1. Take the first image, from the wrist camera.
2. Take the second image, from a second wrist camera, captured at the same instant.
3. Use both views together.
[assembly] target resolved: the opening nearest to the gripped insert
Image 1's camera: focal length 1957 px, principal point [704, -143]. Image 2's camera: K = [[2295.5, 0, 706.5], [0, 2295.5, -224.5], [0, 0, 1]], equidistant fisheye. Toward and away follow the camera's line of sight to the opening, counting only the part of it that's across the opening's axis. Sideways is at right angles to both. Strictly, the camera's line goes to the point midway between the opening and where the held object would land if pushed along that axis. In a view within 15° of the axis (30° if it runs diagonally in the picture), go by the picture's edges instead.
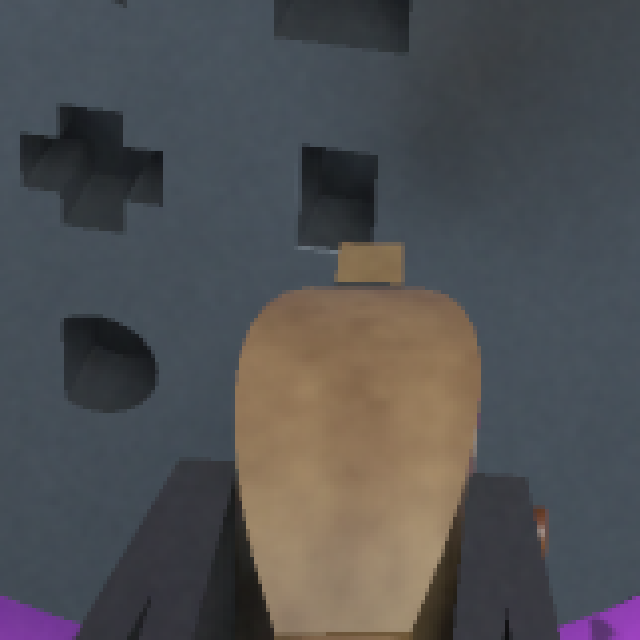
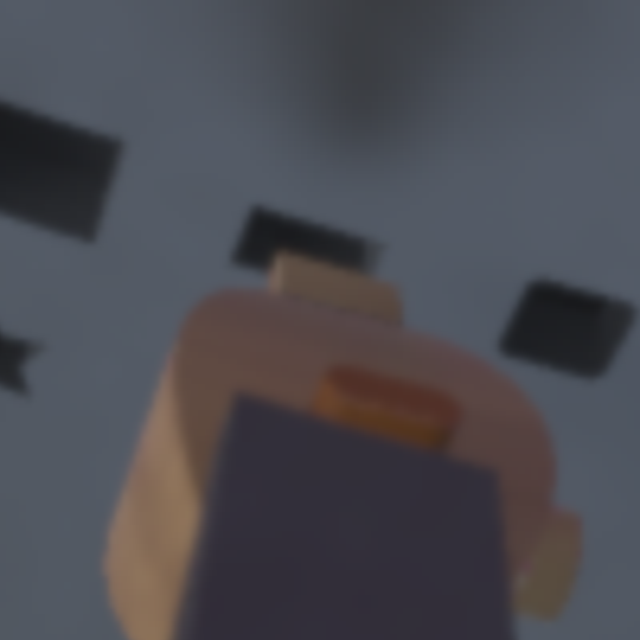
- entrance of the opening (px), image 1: [335, 202]
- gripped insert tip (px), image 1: [370, 286]
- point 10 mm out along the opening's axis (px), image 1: [303, 277]
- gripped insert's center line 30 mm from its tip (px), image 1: [349, 591]
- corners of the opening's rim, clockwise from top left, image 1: [300, 146], [375, 156], [370, 256], [297, 247]
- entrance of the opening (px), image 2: [307, 255]
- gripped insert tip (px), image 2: [329, 295]
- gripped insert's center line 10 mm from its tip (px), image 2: [328, 380]
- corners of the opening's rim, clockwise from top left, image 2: [254, 206], [384, 245], [359, 302], [231, 264]
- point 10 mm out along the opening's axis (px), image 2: [294, 351]
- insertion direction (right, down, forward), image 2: [-0.04, -0.50, 0.86]
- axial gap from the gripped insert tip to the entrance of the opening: 8.8 mm
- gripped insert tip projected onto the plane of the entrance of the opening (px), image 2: [340, 211]
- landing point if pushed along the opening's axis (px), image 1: [395, 220]
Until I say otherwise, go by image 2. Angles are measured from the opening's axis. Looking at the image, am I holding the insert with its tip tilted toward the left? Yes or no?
Yes
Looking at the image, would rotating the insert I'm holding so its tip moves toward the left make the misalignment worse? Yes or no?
Yes
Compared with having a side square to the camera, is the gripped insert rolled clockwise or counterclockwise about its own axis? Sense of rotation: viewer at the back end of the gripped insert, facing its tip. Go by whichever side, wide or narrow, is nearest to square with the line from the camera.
clockwise
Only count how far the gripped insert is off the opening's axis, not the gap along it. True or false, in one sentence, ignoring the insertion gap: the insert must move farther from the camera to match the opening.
True, it must move farther from the camera.
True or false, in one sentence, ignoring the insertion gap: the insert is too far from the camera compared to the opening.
False, it is not too far from the camera.
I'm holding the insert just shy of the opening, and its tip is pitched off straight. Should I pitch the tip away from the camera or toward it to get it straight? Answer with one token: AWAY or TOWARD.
TOWARD
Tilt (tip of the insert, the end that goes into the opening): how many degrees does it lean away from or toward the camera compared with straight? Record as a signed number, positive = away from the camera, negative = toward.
10°
